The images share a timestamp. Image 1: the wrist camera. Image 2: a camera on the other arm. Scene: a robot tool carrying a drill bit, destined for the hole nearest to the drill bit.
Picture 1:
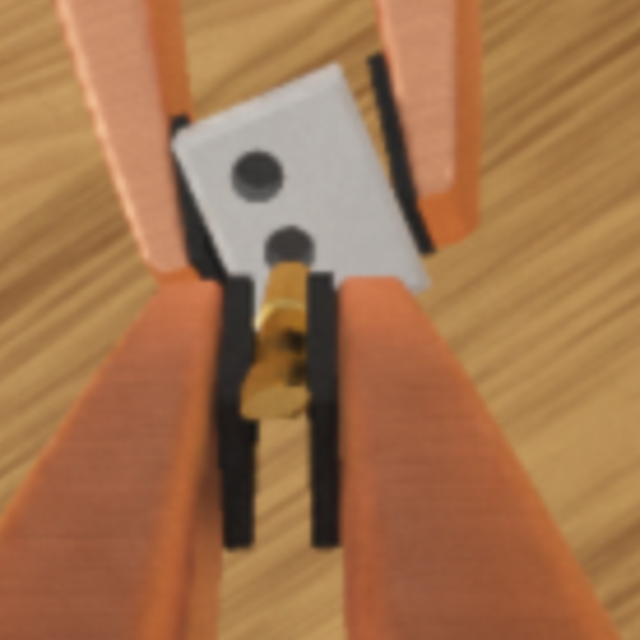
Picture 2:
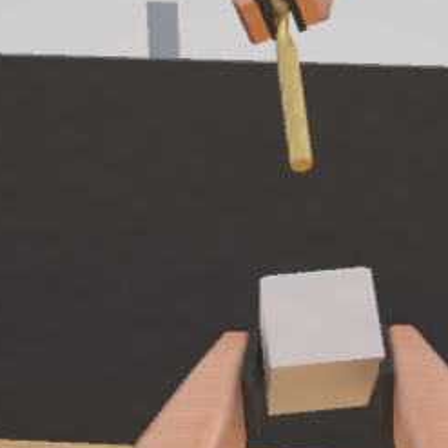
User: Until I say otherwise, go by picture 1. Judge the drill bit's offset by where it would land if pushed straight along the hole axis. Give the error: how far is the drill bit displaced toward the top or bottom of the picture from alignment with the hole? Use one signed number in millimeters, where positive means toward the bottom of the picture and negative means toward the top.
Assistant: -1.1 mm
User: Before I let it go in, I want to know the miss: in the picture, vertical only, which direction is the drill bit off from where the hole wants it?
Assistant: Up
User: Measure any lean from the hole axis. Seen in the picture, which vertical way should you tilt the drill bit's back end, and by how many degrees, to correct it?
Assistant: Down, 2°
